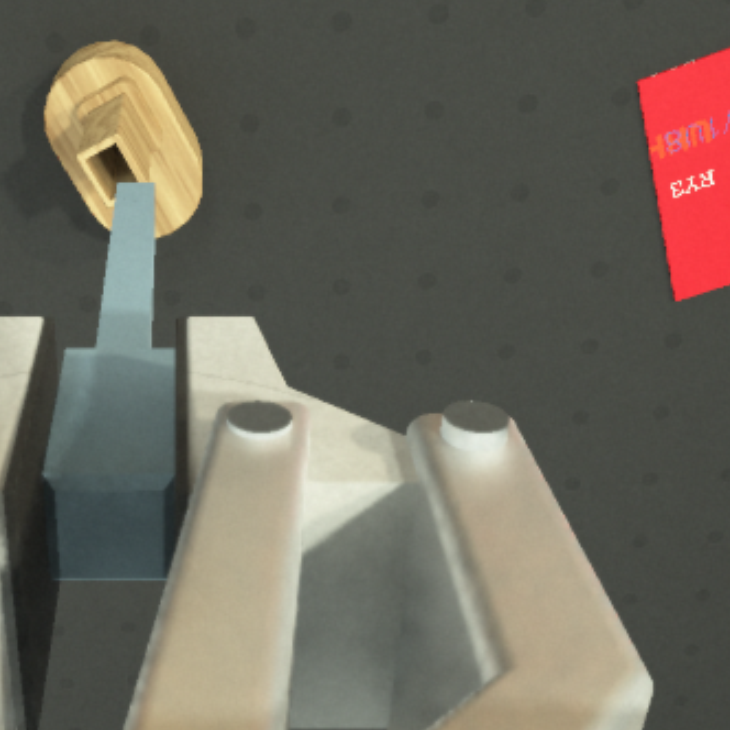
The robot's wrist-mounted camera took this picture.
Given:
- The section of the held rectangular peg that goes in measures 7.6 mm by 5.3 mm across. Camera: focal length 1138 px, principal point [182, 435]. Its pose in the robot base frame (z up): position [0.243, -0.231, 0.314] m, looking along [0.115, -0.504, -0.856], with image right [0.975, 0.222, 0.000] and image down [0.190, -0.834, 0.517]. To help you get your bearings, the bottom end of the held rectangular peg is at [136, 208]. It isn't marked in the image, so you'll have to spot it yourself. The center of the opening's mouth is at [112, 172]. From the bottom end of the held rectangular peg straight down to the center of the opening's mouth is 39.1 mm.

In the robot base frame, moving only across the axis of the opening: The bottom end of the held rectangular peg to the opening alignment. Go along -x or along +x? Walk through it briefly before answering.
Move right ≈ -4.5 mm, along [1.00, 0.07, 0.00]
Move to the far side ≈ 8.3 mm, along [0.07, -1.00, 0.00]
x: -4.5 × 1.0 + 8.3 × 0.07 = -3.9 mm
Answer: -x

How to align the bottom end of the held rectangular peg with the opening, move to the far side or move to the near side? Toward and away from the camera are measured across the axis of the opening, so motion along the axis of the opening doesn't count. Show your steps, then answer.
Tip at [136, 208], opening at [112, 172]
Gap along the axis ≈ 39.1 mm
Pushed straight in, it lands at [144, 130]
Its miss has a component of 46.7 px to the near side
Scale that way ≈ 5.61 px/mm
Offset = 46.7 / 5.61 = 8.3 mm
Answer: Far side

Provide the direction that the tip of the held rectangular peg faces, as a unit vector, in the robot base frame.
[0.00, -0.02, -1.00]

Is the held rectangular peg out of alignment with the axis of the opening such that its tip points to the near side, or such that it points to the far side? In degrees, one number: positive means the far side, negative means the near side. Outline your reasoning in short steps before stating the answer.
If it were straight, the held rectangular peg would be seen about 20° from end-on
It's seen about 19° from end-on
Its rear end leans 20 - 19 = 1° to the near side, so its tip points to the far side
Answer: 1

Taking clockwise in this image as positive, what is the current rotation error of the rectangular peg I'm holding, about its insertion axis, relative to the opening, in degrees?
+29°

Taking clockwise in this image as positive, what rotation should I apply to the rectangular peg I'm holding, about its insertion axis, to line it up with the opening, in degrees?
-29°

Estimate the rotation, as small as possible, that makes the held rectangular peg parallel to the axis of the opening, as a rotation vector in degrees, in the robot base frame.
[1, 0, 0]

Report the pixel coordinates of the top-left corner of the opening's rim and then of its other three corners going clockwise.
[84, 159], [115, 142], [140, 185], [109, 201]

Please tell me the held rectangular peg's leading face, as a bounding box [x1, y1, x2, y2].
[117, 182, 155, 233]

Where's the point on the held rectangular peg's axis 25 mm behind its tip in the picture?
[131, 274]

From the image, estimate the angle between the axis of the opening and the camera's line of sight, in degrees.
18 degrees

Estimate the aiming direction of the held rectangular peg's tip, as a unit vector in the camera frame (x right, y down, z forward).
[-0.01, -0.50, 0.87]
